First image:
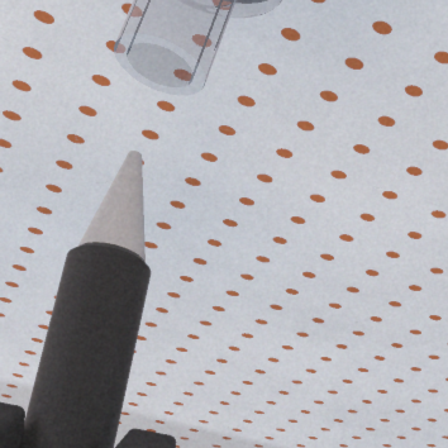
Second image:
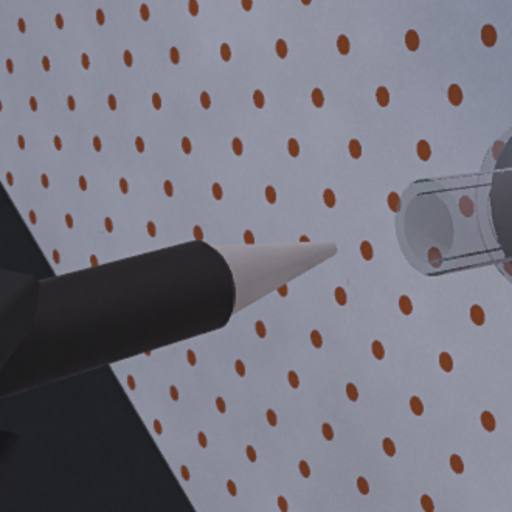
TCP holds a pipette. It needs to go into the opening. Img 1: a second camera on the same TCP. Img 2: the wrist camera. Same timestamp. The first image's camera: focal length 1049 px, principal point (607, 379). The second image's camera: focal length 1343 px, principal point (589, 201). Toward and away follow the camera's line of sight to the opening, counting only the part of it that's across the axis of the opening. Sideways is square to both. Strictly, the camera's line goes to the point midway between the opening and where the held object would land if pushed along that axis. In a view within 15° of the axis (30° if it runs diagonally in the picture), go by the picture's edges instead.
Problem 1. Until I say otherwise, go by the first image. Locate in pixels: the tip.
(135, 154)
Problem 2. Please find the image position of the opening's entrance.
(160, 65)
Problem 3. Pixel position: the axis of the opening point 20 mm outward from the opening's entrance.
(115, 178)
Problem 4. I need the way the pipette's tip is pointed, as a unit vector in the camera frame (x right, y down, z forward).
[0.02, -0.92, 0.40]
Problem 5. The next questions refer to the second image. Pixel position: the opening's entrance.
(428, 227)
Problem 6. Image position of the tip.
(332, 248)
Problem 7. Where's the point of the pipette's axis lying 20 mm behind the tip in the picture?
(188, 290)
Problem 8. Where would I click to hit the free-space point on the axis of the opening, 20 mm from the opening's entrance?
(305, 247)
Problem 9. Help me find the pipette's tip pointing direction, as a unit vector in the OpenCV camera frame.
[0.66, -0.21, 0.72]
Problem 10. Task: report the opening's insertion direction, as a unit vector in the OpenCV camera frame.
[0.64, -0.10, 0.76]
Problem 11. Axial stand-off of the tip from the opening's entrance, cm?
1.51 cm
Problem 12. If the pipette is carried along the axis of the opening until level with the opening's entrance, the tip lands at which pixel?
(423, 232)
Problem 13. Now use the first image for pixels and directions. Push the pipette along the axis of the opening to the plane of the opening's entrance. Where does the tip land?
(168, 70)
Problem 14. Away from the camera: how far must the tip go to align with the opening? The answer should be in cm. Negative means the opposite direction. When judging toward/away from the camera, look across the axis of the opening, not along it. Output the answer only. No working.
-0.02
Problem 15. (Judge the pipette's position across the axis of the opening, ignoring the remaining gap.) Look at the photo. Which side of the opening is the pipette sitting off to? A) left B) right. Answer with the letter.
B
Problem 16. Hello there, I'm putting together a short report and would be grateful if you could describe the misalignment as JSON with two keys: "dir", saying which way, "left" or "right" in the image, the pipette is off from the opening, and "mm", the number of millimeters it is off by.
{"dir": "right", "mm": 1.2}
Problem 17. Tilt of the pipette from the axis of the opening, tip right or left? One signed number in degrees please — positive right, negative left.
-6
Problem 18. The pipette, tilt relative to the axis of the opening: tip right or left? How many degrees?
6° left
